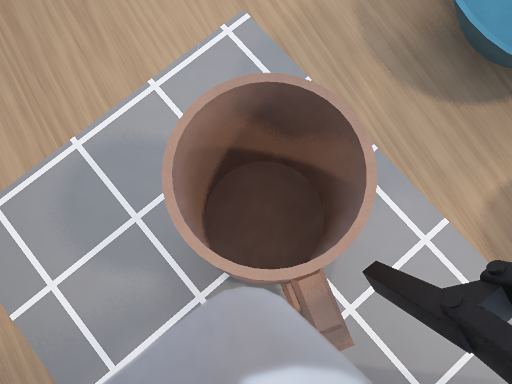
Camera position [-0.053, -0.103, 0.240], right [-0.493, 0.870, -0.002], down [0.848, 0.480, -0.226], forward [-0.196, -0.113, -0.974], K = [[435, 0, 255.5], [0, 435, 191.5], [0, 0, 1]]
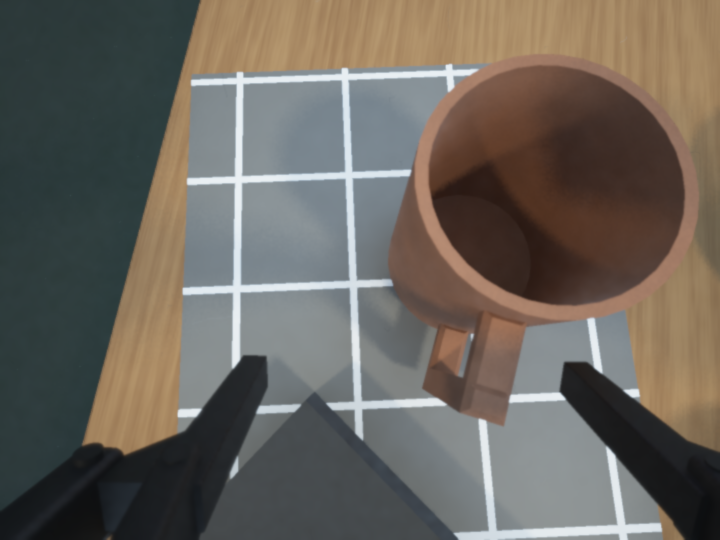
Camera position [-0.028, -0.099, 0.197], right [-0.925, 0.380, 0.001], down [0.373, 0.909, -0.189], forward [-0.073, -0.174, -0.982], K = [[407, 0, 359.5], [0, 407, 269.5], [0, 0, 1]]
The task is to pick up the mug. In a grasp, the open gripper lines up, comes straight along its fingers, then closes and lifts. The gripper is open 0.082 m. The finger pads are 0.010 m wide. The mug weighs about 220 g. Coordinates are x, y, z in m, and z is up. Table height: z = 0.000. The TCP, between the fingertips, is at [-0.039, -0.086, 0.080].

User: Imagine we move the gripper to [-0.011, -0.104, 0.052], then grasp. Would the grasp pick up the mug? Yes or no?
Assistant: No

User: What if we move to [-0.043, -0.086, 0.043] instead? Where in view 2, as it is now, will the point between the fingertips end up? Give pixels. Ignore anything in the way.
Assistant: [411, 363]

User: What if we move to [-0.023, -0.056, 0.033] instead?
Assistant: [390, 459]

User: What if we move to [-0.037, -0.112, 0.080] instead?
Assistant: [374, 293]

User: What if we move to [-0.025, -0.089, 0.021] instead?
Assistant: [362, 371]

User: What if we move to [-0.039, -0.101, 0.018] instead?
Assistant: [382, 334]

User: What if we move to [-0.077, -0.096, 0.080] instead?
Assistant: [519, 291]

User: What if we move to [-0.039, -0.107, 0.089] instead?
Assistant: [387, 301]
